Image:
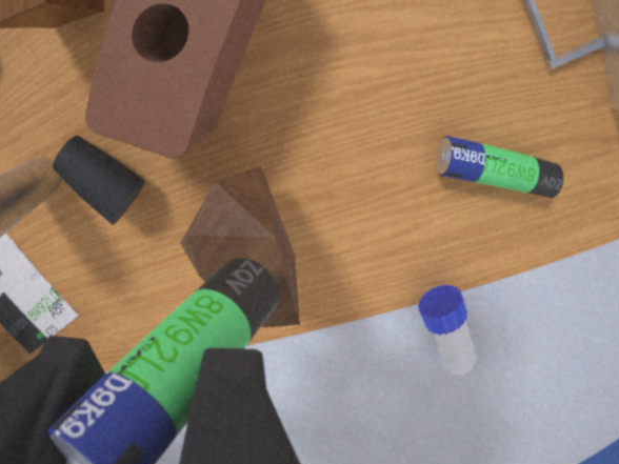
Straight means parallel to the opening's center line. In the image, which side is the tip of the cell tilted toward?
Right

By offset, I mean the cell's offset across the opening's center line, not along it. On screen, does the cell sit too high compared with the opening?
No

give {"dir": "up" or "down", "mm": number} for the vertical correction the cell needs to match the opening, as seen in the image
{"dir": "up", "mm": 54.9}

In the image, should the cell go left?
Yes

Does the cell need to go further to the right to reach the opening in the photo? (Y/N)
N
